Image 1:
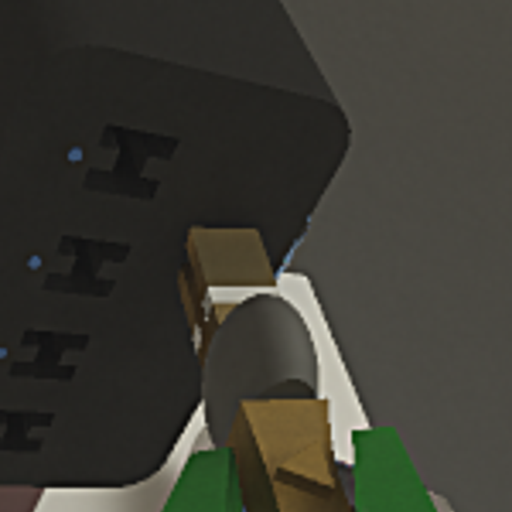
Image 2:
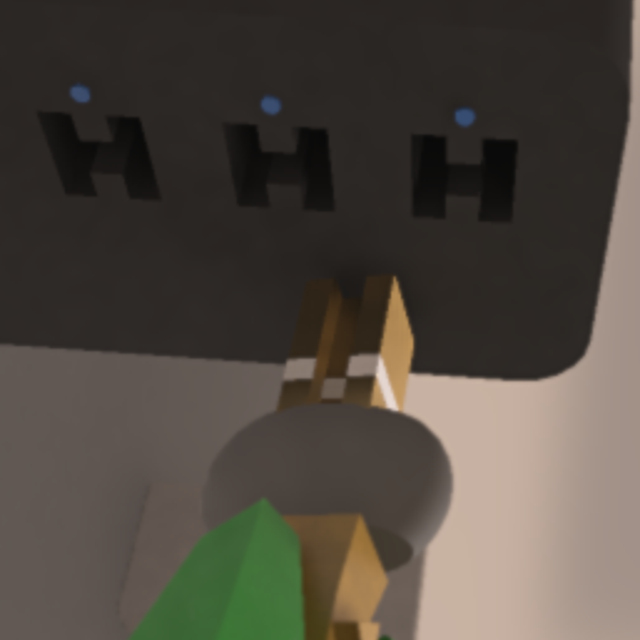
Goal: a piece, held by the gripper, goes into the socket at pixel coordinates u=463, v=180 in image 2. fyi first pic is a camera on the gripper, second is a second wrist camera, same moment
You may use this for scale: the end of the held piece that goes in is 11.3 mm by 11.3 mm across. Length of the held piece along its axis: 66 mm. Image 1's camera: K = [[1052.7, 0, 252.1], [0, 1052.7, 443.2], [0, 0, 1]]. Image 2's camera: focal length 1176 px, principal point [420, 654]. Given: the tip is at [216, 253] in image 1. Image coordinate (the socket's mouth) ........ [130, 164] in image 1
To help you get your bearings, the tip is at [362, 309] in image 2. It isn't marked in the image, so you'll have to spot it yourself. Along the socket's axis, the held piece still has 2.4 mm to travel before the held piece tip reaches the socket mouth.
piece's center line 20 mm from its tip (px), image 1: [244, 342]
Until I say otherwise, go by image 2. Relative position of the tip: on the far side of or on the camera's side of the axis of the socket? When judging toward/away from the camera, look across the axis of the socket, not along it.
far side
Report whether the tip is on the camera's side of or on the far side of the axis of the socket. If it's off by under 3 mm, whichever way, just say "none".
far side
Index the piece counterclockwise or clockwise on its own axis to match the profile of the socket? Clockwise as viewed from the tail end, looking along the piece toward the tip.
clockwise
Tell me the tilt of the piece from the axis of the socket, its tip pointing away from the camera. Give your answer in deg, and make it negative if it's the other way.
3.1
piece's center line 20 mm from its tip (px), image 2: [337, 430]
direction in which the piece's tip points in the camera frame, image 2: [0.12, -0.86, 0.49]
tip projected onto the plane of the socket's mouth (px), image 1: [212, 243]
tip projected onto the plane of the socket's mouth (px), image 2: [364, 294]
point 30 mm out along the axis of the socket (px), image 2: [438, 391]
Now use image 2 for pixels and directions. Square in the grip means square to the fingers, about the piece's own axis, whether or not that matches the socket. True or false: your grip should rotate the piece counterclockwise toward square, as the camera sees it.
True
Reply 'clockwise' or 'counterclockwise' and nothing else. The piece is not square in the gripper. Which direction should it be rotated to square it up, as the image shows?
counterclockwise
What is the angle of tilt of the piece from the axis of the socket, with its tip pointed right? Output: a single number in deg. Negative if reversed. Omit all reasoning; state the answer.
1.6
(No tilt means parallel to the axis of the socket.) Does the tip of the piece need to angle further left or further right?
Further left
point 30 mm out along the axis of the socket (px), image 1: [182, 306]
